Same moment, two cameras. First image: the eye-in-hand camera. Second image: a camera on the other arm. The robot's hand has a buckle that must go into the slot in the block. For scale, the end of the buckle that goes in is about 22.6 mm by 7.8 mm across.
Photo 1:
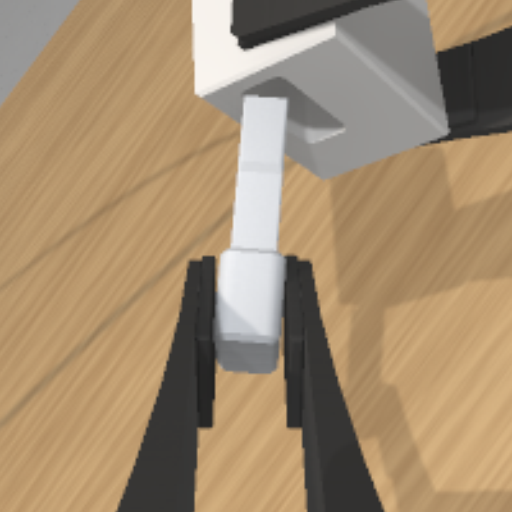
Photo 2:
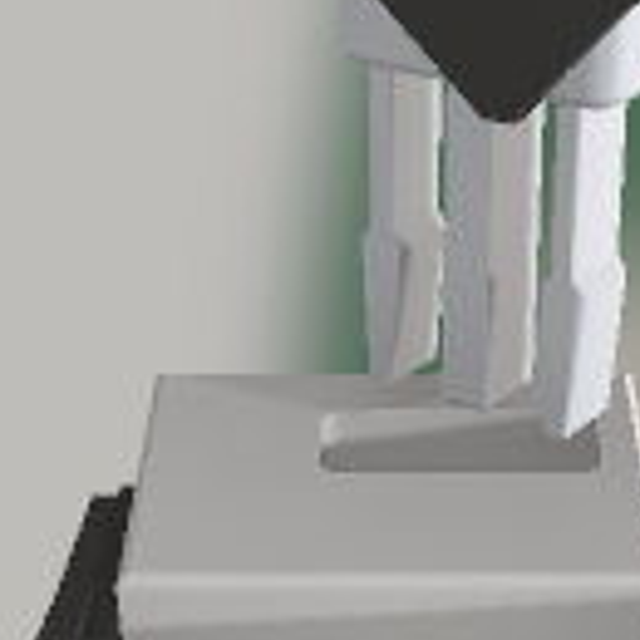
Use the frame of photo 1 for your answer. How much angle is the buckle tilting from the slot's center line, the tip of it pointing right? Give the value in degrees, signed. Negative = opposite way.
8.0
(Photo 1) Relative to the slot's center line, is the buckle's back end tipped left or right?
Left
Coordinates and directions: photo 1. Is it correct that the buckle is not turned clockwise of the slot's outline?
No
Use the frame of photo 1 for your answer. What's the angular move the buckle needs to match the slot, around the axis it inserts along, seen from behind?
35.4 degrees counterclockwise
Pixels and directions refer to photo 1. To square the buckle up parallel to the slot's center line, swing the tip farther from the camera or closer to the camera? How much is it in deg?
4.6° farther
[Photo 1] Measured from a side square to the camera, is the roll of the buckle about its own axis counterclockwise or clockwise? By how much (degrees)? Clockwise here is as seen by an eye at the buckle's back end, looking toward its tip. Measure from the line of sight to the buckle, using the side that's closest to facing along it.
1.3° counterclockwise
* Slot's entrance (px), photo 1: (295, 112)
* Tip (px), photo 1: (265, 122)
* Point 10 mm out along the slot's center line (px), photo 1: (299, 159)
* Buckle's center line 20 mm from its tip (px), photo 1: (257, 223)
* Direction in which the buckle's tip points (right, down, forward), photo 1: [0.09, -0.93, 0.36]
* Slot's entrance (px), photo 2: (459, 440)
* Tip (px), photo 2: (487, 392)
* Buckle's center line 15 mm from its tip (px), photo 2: (491, 233)
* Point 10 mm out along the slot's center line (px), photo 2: (461, 343)
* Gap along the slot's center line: 1 mm
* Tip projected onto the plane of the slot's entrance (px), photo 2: (486, 406)
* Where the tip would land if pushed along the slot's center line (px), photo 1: (265, 116)
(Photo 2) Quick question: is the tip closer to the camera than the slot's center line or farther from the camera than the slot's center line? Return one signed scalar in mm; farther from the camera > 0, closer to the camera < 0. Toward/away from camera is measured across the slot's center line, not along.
5
